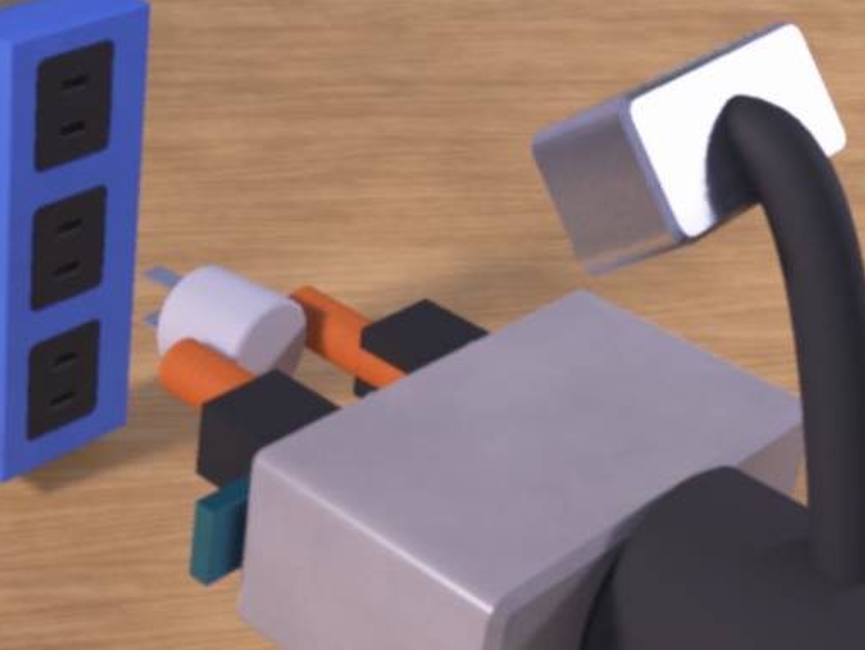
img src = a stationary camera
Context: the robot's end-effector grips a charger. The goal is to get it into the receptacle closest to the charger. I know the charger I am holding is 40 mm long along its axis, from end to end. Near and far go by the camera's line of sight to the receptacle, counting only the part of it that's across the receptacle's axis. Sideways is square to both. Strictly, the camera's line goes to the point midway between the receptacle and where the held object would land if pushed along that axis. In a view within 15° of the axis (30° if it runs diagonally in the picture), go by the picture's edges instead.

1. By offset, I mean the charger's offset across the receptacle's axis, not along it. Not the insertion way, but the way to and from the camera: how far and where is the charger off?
3.5 mm too close to the camera

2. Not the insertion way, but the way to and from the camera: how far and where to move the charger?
3.5 mm farther from the camera

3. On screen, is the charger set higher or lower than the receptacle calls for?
higher

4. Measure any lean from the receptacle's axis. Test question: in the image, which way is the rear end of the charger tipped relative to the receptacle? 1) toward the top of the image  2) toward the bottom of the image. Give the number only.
1
